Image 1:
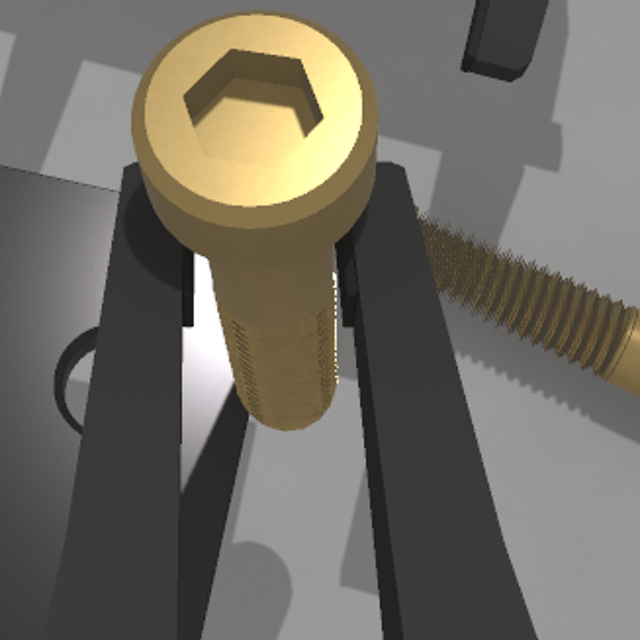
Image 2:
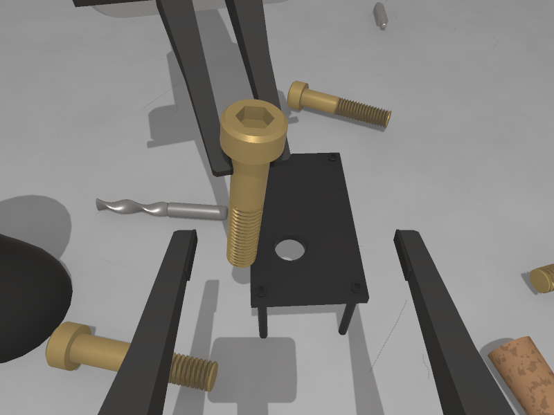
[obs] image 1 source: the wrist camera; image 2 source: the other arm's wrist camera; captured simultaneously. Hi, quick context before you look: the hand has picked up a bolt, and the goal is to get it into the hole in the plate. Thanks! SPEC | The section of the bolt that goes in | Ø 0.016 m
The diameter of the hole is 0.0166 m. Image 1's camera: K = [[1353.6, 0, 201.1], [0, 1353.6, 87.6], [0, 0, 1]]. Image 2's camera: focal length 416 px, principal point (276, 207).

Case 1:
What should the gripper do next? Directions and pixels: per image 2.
Tilt the bolt's upper end 7° to the left, pivoting on its tip. Shift the bolt 26 mm to the right and 6 mm away from the viewer. Then slide it straight in.
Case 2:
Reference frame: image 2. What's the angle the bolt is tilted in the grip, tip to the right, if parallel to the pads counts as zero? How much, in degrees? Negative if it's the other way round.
-5
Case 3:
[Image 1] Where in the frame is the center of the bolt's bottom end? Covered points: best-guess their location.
(286, 382)
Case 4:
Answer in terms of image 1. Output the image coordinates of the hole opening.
(115, 382)
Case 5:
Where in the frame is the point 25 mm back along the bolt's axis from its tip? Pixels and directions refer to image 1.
(279, 329)
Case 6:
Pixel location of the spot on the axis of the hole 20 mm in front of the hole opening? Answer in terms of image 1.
(111, 341)
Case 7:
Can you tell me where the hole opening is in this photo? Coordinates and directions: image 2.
(290, 245)
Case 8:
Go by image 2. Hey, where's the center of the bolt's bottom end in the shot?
(241, 255)
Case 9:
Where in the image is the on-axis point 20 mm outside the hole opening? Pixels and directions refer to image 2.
(291, 223)
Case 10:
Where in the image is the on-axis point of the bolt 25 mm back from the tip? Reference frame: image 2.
(244, 227)
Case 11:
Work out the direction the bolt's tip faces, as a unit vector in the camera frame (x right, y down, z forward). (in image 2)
[-0.12, 0.64, 0.76]
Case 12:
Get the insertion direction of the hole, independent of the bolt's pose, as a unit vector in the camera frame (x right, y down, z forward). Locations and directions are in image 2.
[-0.01, 0.63, 0.78]
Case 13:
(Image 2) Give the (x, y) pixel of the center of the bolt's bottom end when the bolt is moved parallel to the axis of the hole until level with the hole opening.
(241, 256)
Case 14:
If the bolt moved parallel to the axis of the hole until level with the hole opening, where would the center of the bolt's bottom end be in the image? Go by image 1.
(286, 384)
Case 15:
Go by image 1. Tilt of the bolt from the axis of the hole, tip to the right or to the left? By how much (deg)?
7° right
